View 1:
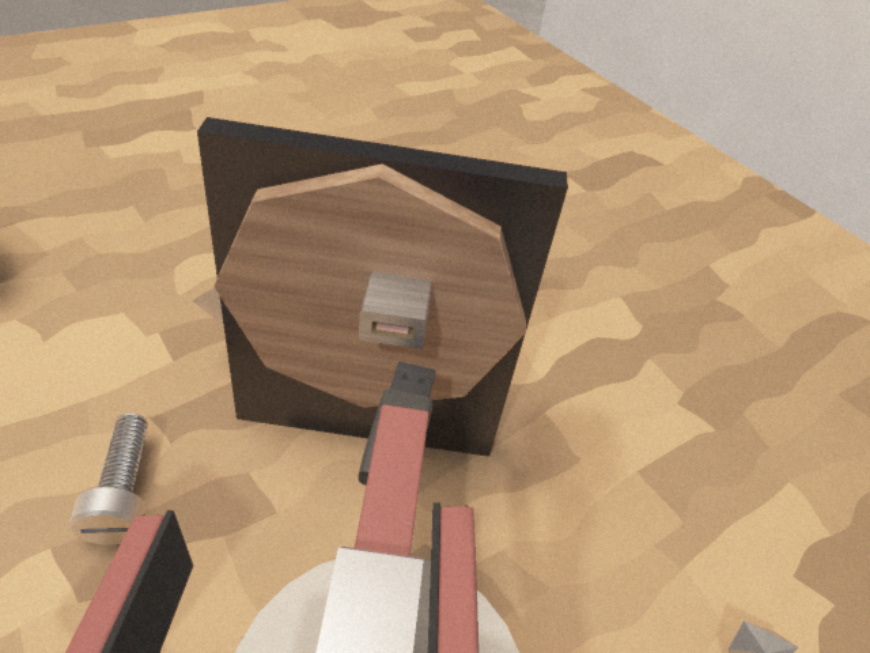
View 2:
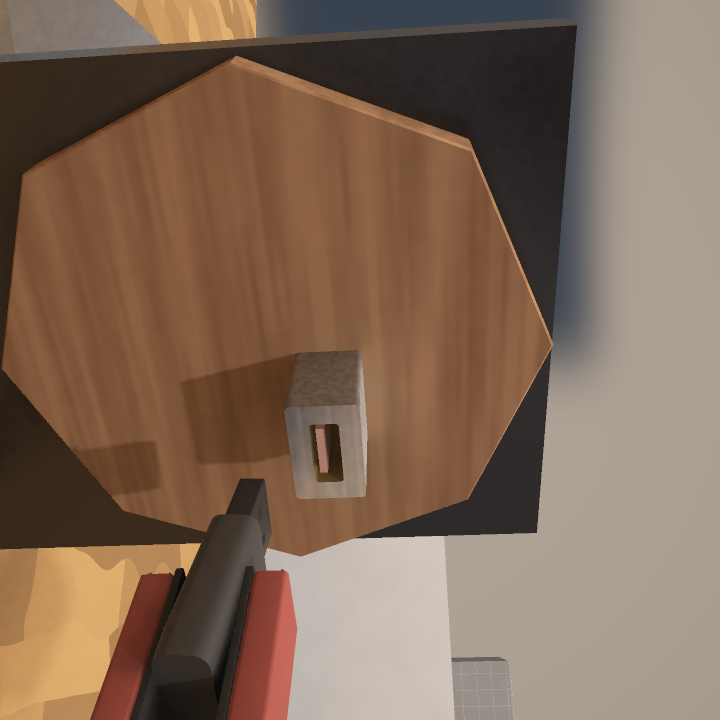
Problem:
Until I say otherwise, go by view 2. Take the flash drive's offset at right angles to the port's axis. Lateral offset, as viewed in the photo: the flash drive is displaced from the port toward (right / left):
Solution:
Left
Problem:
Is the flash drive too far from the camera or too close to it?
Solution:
Too far from the camera, by 12 mm.
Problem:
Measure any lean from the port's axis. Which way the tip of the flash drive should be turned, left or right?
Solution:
It should be turned to the left.
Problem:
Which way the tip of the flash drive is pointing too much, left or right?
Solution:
It points too much to the right.
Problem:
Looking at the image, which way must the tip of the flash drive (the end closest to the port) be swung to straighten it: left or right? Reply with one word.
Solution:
left
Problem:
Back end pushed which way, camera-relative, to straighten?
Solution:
Away from the camera.
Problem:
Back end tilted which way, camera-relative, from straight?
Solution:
Toward the camera.
